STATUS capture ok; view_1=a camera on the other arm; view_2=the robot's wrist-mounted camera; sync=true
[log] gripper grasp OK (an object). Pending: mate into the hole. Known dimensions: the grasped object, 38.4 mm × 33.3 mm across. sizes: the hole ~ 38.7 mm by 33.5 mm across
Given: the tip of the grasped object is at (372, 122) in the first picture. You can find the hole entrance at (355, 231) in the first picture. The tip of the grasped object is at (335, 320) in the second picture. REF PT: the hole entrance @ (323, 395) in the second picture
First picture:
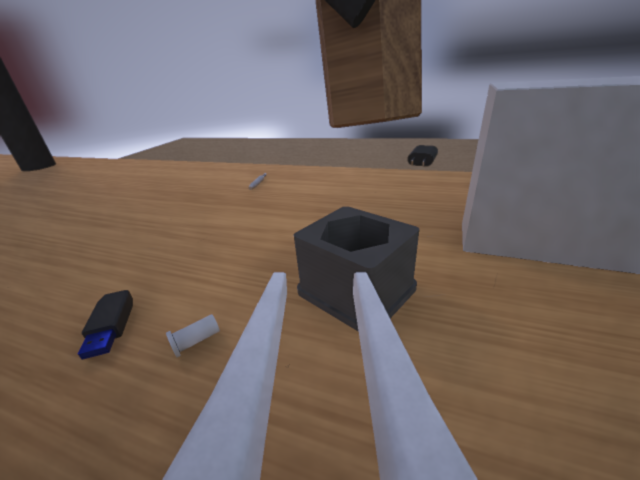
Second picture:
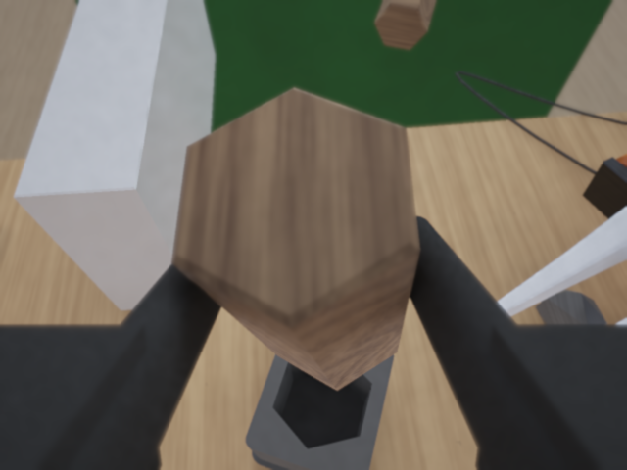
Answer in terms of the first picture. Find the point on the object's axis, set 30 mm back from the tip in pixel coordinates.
(367, 35)

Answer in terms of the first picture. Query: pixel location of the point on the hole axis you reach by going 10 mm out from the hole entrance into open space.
(355, 214)

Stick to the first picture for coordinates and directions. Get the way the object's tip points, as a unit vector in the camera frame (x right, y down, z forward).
[0.13, 0.92, 0.36]

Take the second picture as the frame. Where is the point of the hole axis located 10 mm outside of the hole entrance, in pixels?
(323, 389)

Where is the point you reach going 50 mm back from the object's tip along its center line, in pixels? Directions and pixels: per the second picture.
(314, 256)

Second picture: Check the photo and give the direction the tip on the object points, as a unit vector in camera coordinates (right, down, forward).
[0.13, 0.41, 0.90]

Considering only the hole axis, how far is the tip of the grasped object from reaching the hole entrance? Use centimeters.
5.37 cm

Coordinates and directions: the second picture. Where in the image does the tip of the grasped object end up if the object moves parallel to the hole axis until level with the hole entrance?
(331, 371)

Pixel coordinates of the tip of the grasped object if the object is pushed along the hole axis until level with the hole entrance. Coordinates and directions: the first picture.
(370, 237)

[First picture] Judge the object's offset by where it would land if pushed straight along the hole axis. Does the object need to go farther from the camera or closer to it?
Farther from the camera, by 5.9 mm.

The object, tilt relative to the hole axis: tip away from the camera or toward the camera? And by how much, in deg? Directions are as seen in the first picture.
Toward, 9°

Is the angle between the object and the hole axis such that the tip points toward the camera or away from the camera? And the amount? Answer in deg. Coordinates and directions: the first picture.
Toward, 9°

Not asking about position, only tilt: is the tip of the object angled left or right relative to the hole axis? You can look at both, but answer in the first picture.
Right

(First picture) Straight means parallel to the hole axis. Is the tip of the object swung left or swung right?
It's swung right.

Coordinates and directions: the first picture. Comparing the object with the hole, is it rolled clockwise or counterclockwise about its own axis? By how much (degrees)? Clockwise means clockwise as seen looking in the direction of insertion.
Counterclockwise, 17°

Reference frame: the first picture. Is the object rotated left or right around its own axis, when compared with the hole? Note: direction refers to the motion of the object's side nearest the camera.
Right

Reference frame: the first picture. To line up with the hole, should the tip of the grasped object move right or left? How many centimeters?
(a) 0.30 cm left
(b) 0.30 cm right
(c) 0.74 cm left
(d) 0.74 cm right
c

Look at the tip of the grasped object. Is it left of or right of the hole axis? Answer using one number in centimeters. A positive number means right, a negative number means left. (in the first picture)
+0.74
